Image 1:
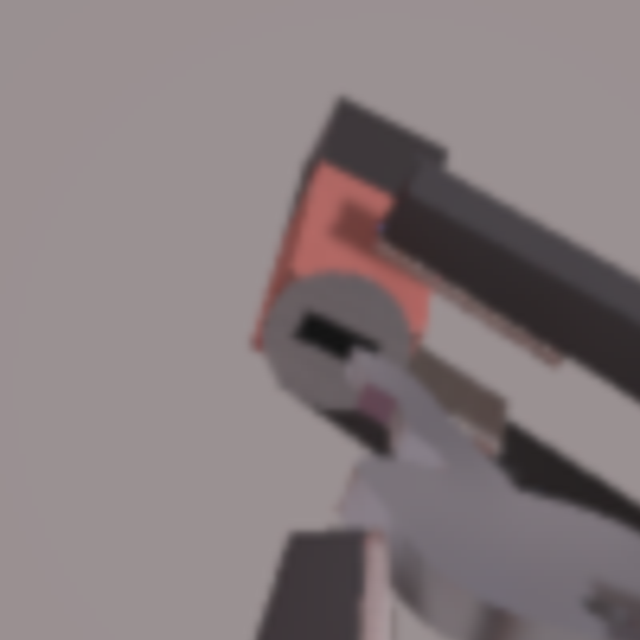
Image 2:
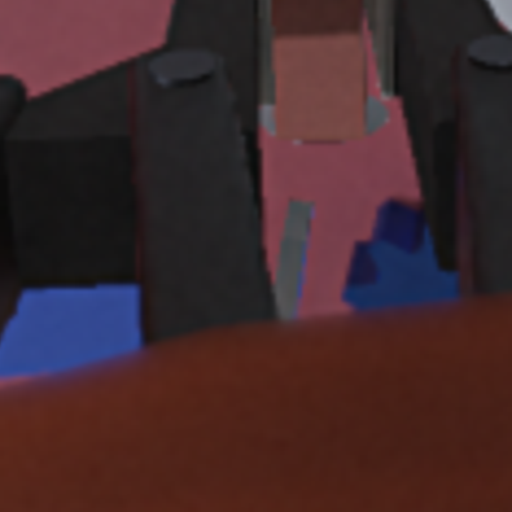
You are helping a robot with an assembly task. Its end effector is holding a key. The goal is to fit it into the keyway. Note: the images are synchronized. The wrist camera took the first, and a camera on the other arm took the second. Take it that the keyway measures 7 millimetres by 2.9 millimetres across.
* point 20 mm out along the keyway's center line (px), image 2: (329, 304)
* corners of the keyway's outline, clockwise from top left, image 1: (306, 307), (383, 344), (367, 374), (291, 337)
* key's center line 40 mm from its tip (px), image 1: (549, 580)
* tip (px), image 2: (301, 201)
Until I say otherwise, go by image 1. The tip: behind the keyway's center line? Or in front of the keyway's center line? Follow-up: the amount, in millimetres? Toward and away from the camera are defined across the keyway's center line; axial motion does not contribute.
in front, 1.7 mm
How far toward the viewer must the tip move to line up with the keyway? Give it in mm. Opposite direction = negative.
-1.7
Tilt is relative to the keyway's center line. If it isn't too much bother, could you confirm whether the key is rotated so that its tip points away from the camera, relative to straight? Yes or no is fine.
Yes
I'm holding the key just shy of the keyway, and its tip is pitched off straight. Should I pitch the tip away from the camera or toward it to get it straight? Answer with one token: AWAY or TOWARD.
TOWARD
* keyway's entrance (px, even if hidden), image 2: (323, 114)
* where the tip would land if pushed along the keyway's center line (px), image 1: (366, 327)
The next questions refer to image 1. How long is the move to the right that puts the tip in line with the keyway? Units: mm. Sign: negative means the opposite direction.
-2.1
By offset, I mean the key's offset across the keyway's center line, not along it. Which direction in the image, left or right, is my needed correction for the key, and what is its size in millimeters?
Left, 2.1 mm
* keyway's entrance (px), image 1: (337, 340)
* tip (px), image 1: (359, 364)
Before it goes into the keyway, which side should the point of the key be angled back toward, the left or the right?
It should be angled back toward the right.
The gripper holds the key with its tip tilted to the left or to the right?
The tip is tilted to the left.
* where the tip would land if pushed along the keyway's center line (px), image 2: (298, 121)
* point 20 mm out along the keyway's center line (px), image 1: (316, 438)
